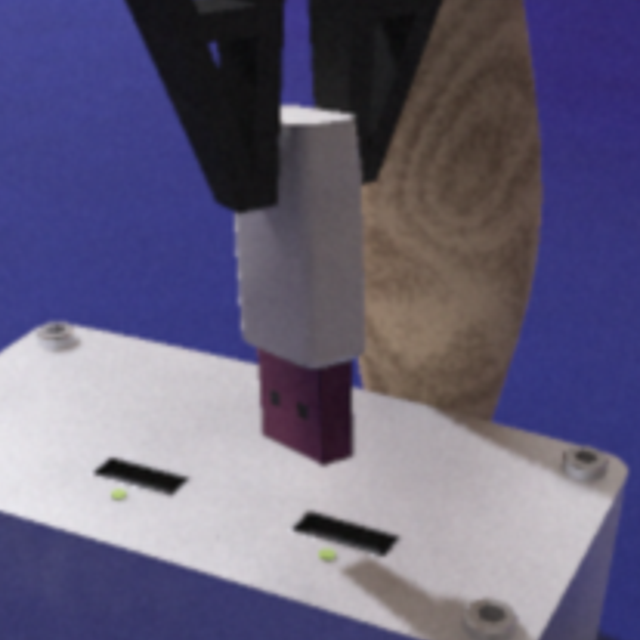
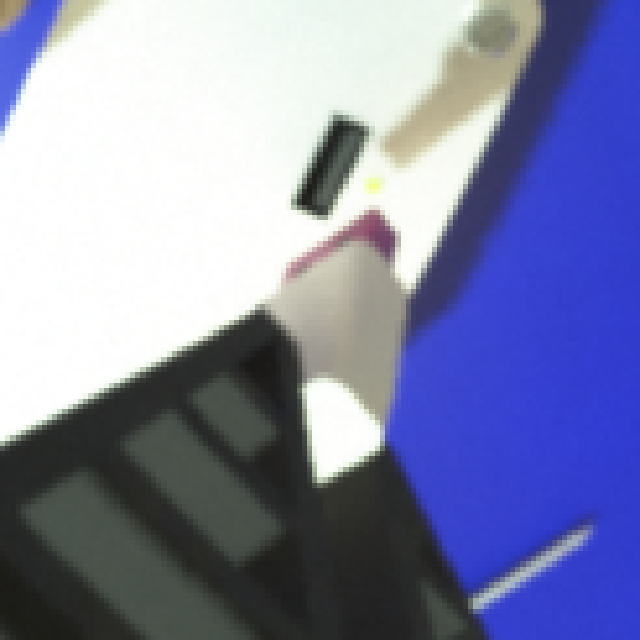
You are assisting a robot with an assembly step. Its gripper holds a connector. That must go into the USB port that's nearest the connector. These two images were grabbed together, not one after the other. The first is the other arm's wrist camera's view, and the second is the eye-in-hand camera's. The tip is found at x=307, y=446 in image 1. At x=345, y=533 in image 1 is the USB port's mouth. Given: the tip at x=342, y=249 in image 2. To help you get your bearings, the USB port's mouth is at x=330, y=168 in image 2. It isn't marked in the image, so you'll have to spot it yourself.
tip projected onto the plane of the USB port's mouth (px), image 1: x=306, y=537

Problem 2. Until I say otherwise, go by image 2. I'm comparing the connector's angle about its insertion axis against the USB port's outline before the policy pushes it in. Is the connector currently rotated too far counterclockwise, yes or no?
No.

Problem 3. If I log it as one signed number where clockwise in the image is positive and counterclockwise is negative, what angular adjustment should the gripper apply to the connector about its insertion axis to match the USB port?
-27.8°

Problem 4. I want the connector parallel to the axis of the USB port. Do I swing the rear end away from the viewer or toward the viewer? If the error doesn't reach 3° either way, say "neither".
neither

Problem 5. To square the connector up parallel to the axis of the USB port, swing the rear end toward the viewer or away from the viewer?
toward
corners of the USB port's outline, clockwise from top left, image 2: x=334, y=111, x=373, y=128, x=327, y=223, x=288, y=207
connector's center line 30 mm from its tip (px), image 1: x=295, y=187
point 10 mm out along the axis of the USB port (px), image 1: x=348, y=462
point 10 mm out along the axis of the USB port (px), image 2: x=332, y=198

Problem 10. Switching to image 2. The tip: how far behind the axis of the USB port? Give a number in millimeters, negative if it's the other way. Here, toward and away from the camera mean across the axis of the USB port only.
4.8

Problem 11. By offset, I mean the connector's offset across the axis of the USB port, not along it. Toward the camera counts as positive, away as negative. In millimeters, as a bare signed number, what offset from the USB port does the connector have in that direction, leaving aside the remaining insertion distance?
-4.8
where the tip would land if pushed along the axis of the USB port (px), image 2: x=339, y=207

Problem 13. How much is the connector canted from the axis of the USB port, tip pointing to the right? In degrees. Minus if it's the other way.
7.6

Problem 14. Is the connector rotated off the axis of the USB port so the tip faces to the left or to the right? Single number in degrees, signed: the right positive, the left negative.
7.6
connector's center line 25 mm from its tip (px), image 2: x=312, y=368

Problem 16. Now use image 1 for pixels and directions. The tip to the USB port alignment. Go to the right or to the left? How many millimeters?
right, 4.7 mm

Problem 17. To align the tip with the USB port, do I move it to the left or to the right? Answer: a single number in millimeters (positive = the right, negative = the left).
4.7
